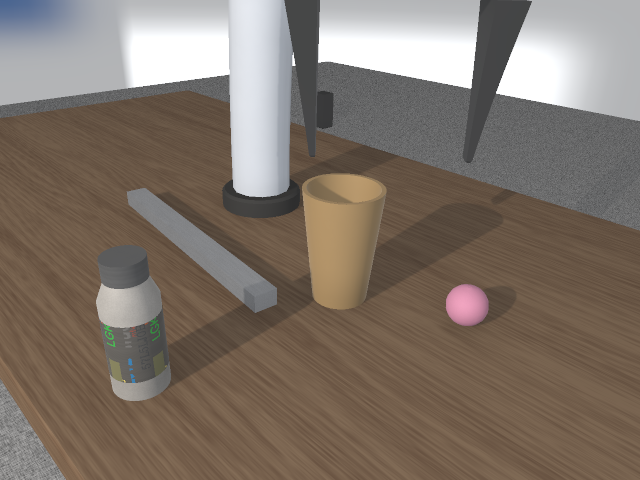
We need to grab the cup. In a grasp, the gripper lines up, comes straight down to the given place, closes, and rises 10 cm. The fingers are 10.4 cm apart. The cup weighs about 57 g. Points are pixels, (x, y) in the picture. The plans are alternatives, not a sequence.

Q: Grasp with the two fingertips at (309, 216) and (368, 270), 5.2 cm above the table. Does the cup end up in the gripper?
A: Yes

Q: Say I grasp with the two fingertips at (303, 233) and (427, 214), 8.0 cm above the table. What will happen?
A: It slips out as the fingers close.

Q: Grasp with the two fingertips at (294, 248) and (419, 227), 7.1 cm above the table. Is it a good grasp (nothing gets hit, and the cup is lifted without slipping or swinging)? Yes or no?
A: No

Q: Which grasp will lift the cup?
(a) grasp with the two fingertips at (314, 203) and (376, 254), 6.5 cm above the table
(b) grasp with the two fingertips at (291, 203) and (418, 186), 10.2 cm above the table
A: (a)

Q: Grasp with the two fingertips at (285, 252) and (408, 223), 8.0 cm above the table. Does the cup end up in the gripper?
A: No

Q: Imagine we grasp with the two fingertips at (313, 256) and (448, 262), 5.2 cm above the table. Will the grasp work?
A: No

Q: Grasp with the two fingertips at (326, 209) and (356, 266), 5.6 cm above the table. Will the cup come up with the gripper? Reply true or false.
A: true

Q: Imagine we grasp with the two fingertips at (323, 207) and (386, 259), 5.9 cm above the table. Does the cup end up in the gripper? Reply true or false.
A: true

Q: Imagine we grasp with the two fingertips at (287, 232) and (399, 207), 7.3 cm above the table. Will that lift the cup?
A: Yes
